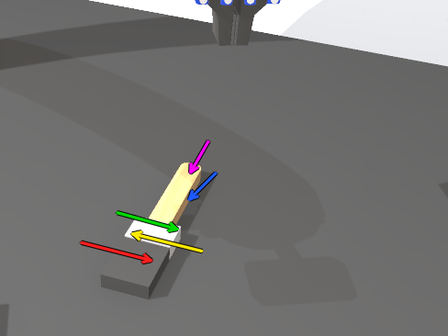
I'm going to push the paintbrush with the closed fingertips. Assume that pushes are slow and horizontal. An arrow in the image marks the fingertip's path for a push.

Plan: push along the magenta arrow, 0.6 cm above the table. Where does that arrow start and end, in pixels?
From (208, 141) to (190, 172)

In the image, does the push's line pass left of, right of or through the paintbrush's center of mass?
Through it

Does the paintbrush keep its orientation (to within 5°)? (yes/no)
yes
